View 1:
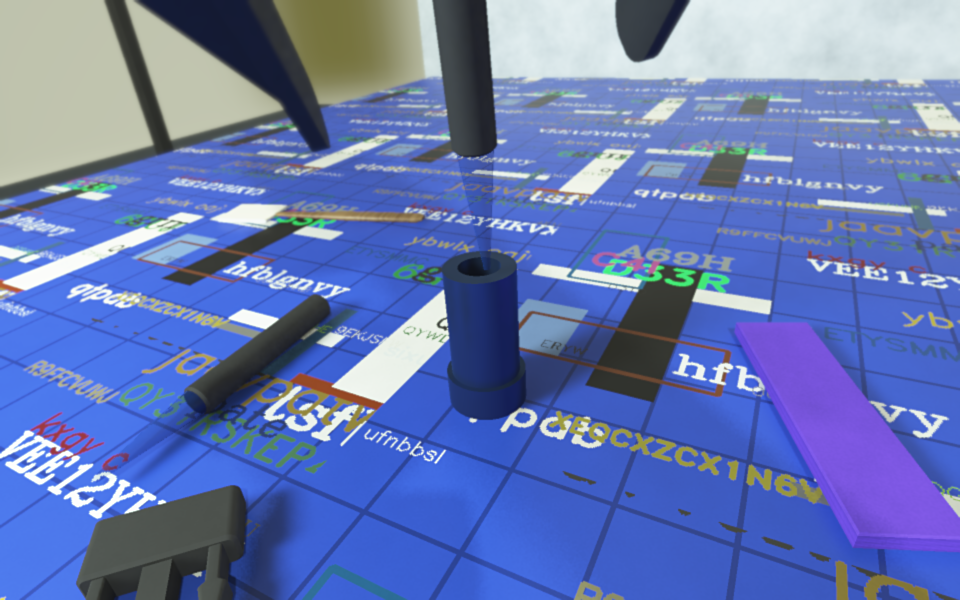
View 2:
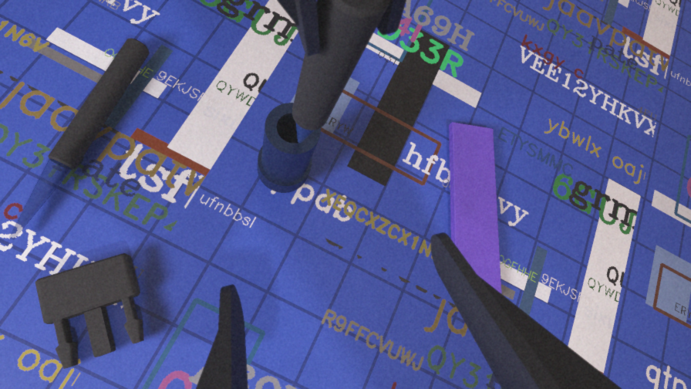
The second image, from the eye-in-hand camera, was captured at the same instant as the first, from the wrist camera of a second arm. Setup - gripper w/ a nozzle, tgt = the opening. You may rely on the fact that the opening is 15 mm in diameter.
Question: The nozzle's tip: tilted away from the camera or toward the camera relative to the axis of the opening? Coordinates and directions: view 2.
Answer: Away
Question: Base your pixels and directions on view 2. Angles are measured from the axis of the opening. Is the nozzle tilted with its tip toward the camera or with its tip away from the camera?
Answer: It's tilted 10° with its tip away from the camera.
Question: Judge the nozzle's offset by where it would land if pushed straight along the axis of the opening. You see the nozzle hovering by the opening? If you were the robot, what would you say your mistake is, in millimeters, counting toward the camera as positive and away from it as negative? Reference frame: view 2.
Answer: +6 mm
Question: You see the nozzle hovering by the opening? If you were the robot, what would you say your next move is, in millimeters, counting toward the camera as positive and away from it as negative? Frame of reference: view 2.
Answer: -6 mm
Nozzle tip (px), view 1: (487, 268)
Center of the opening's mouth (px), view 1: (479, 266)
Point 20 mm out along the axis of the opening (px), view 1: (475, 210)
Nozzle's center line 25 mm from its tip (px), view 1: (480, 200)
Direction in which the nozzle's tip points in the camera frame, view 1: [0.09, 0.78, 0.62]
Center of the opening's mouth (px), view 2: (293, 128)
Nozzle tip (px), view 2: (300, 140)
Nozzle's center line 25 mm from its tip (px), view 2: (305, 125)
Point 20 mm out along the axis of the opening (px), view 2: (298, 107)
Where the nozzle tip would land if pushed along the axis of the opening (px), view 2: (299, 142)
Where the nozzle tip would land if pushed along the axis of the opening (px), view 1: (487, 275)
